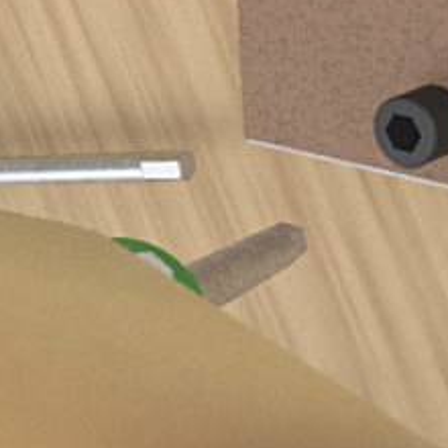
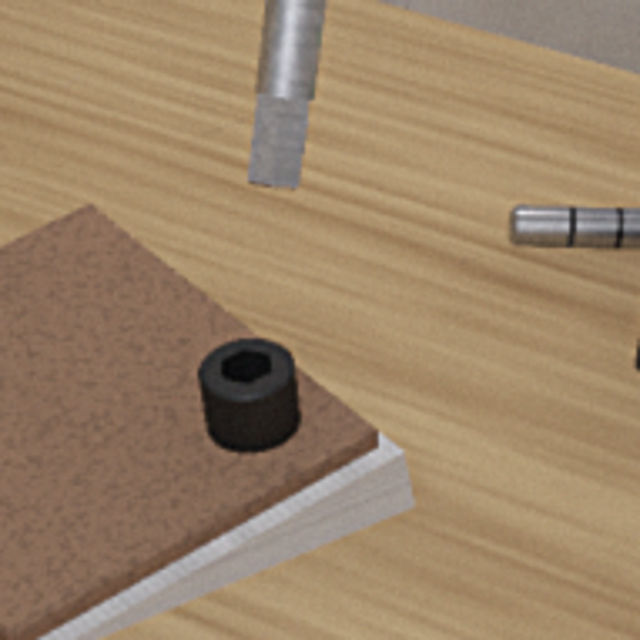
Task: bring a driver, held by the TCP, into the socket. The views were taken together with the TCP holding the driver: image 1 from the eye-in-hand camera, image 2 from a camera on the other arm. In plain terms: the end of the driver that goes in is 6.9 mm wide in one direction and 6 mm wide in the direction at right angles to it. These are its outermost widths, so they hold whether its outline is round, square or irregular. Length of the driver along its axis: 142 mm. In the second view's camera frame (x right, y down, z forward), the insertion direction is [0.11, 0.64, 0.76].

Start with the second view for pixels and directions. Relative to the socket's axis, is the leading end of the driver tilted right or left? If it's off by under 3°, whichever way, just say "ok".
Left
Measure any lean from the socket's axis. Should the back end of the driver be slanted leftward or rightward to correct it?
It should be slanted leftward.
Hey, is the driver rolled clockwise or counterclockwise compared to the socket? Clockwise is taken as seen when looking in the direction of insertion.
Clockwise
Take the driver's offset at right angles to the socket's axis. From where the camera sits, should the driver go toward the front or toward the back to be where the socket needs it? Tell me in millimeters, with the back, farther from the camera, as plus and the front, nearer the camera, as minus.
+8 mm
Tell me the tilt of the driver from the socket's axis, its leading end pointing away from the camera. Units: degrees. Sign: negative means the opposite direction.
-28
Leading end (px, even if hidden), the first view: [288, 242]
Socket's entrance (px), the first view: [403, 133]
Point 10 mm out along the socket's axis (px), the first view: [365, 148]
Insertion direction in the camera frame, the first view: [0.81, -0.27, 0.52]
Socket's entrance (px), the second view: [246, 366]
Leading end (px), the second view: [273, 186]
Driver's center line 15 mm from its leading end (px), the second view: [290, 50]
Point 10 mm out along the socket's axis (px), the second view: [237, 303]
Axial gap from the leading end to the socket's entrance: 31 mm
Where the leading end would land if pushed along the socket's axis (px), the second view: [297, 398]
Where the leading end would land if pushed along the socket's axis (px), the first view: [409, 188]
